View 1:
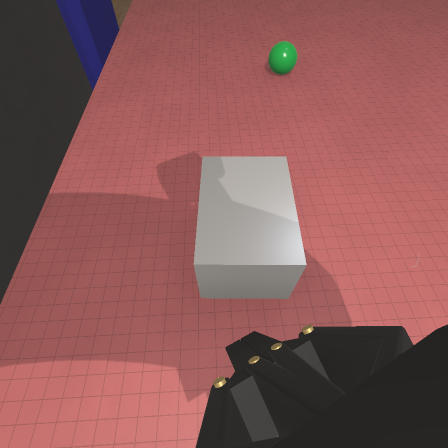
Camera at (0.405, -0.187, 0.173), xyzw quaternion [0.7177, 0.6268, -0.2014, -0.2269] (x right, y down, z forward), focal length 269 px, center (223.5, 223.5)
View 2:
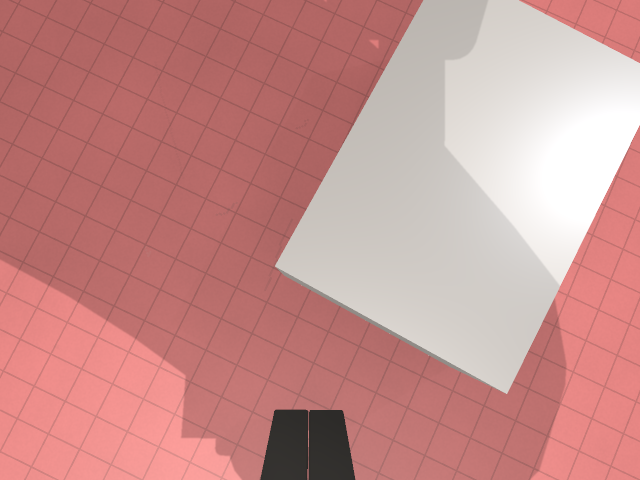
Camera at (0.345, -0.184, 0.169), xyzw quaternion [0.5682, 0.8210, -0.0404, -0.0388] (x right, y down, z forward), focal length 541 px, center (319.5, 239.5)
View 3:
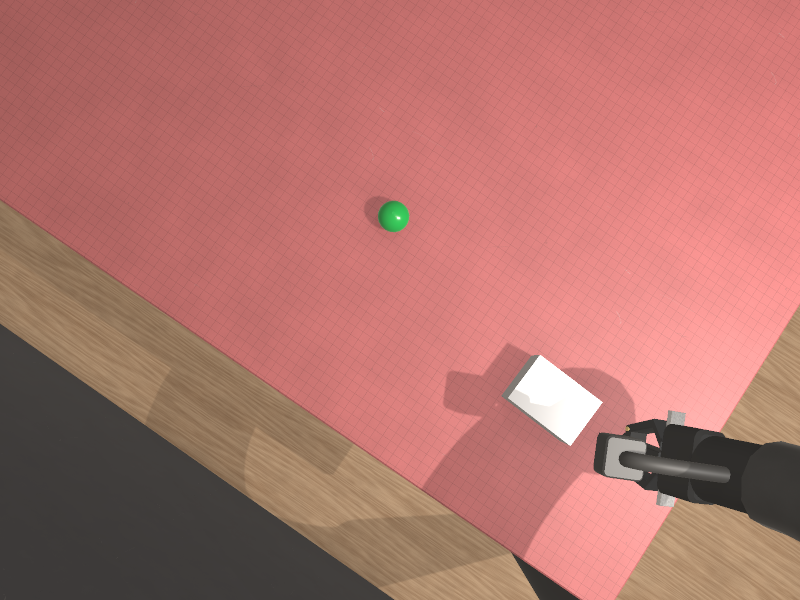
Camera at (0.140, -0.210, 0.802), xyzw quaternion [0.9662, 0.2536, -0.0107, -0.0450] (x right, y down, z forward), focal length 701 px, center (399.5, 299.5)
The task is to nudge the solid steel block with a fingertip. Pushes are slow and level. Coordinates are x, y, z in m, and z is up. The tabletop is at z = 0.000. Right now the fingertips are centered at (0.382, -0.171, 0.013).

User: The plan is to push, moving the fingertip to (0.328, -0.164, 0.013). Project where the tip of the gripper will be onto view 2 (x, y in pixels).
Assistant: (398, 269)

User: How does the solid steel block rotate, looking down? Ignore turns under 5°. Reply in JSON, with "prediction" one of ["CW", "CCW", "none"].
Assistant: {"prediction": "none"}

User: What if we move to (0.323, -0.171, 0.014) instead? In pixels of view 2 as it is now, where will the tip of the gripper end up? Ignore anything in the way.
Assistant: (380, 246)
